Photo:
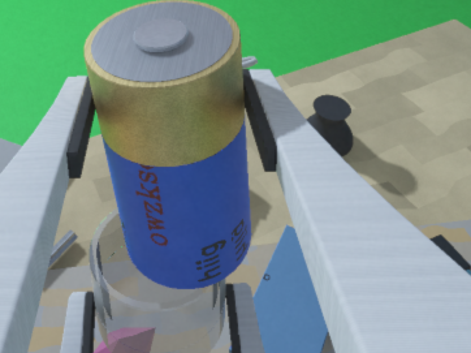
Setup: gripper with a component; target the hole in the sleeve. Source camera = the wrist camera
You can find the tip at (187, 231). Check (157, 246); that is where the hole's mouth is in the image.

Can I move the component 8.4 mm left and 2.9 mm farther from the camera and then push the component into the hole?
Not yet. Tilt the component's tail end 4° right and 3° farther from the camera, pivoting on its tip. Then make that move, and guide it straight in.

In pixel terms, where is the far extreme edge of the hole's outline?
(156, 200)

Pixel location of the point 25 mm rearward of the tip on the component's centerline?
(178, 162)

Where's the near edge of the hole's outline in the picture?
(157, 302)

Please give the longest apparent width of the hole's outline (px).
122

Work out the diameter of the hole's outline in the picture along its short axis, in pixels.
102

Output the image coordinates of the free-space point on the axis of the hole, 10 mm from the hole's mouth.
(155, 220)

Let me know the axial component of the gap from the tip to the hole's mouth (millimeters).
8.8

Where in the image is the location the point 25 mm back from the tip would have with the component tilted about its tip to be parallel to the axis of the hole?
(186, 158)

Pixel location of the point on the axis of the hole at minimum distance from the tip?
(155, 223)

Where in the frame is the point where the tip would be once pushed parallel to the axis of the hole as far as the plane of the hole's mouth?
(188, 254)
